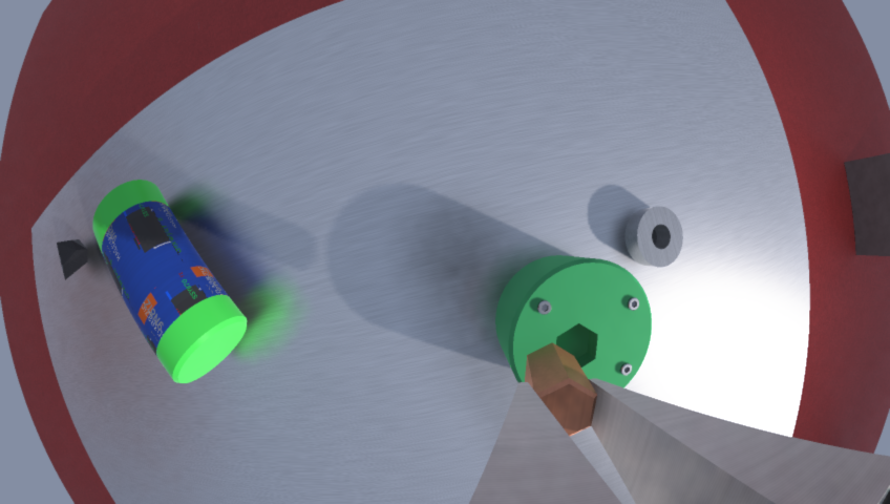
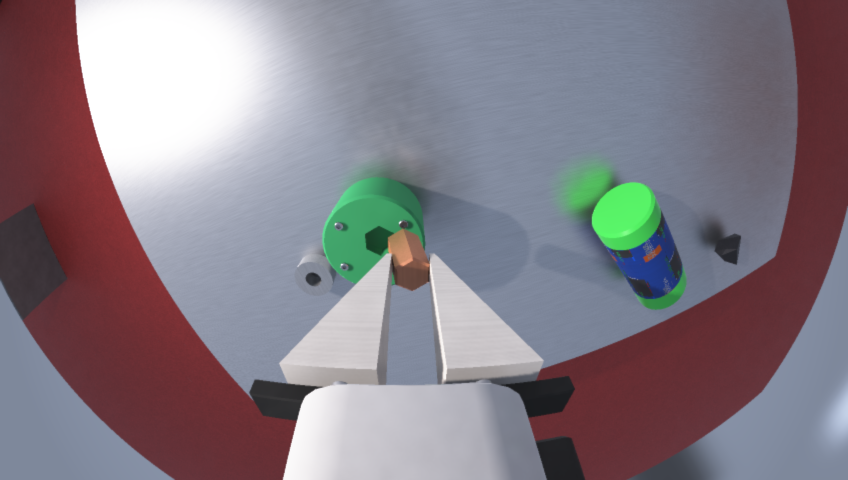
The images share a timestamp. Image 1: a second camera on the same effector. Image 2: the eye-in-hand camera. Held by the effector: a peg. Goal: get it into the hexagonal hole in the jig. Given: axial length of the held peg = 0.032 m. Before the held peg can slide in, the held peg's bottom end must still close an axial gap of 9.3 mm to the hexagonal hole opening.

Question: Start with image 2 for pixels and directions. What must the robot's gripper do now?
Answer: Tilt the peg's back end 9° left, pivoting on its leading end. Move the peg 13 mm left and 5 mm away from the camera. Then push it straight in.
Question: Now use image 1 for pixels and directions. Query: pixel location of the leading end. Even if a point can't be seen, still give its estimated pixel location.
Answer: (548, 367)
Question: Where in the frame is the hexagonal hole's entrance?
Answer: (576, 348)
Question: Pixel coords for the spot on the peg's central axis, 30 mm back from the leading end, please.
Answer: (563, 409)
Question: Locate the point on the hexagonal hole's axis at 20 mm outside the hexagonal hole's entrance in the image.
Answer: (598, 367)
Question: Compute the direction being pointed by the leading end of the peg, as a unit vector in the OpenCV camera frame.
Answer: [0.17, -0.02, 0.98]
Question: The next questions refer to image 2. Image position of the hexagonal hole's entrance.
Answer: (380, 241)
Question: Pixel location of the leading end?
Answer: (403, 243)
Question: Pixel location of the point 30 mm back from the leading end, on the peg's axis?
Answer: (412, 273)
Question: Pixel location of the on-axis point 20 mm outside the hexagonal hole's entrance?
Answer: (376, 258)
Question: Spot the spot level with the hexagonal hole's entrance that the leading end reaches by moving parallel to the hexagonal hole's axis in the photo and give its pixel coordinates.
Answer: (403, 235)
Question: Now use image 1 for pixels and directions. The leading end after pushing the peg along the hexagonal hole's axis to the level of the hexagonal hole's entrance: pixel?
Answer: (541, 358)
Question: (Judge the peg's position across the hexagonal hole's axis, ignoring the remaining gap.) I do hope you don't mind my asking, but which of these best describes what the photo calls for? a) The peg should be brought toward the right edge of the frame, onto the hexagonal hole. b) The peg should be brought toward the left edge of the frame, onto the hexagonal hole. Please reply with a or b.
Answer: a
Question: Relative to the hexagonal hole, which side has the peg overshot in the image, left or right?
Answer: Left
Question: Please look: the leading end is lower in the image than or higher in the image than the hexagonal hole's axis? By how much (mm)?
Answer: lower, 3 mm
